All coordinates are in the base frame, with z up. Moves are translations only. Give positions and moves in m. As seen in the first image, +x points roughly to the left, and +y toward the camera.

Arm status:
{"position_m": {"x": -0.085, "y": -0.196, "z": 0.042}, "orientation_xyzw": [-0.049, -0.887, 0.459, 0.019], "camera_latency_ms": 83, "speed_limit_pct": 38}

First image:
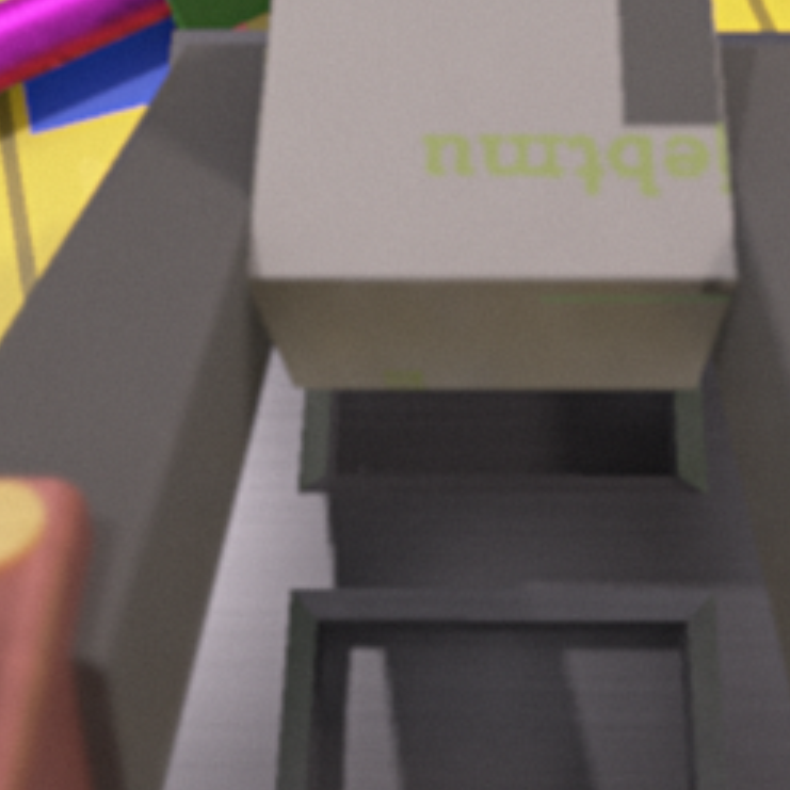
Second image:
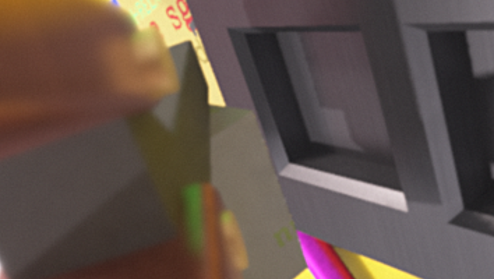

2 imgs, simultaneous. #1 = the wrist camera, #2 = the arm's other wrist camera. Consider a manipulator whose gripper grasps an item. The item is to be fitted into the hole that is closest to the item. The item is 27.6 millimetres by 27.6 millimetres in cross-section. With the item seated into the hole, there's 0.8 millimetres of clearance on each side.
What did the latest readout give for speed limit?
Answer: 38%
